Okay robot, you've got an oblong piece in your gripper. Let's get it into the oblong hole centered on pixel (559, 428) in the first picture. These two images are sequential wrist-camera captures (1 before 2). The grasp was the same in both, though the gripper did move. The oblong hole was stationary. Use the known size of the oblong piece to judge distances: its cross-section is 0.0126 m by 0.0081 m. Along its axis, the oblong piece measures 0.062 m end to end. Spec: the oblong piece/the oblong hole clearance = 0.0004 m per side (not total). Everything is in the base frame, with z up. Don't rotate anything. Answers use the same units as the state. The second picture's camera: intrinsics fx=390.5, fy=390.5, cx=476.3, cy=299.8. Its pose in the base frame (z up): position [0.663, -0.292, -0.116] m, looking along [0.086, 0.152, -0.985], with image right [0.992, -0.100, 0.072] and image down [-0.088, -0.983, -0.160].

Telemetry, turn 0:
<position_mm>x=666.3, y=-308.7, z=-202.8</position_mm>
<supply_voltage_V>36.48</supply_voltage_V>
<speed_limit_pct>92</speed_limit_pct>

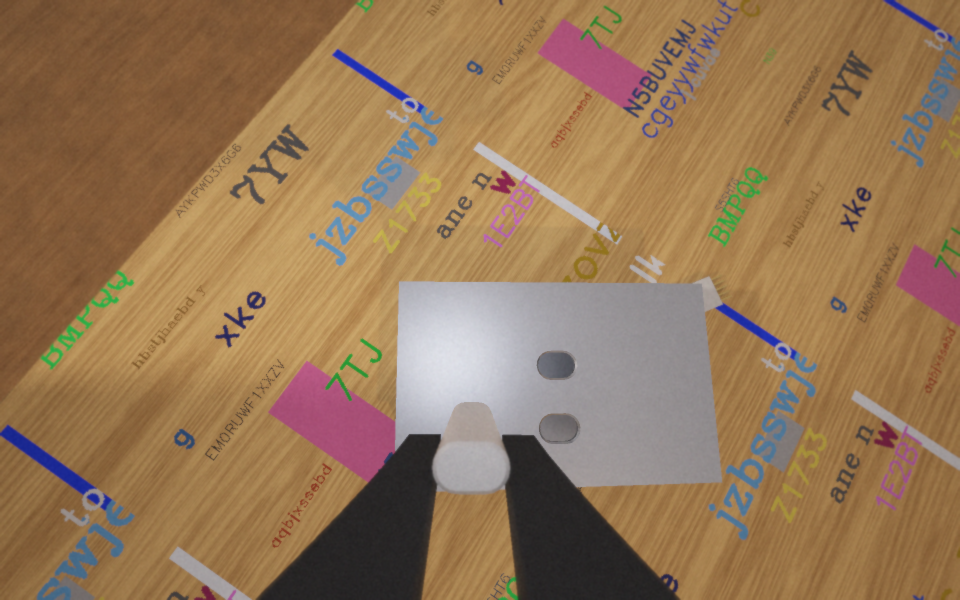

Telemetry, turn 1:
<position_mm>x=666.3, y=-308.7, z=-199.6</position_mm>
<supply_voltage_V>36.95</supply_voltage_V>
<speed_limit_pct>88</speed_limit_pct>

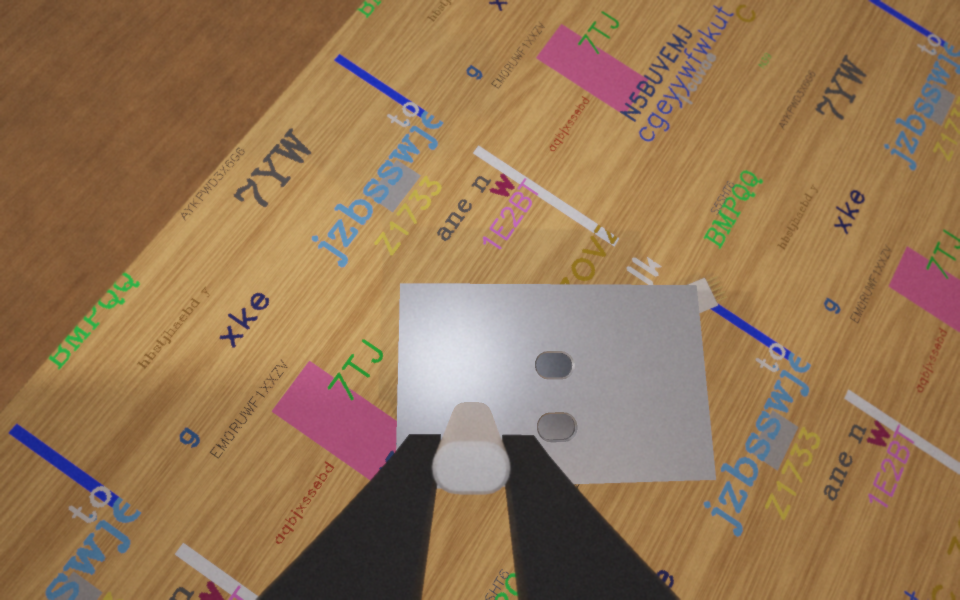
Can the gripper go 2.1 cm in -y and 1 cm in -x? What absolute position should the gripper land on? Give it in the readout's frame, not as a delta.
x=656.3, y=-329.7, z=-199.6
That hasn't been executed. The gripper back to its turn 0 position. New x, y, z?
x=666.3, y=-308.7, z=-202.8
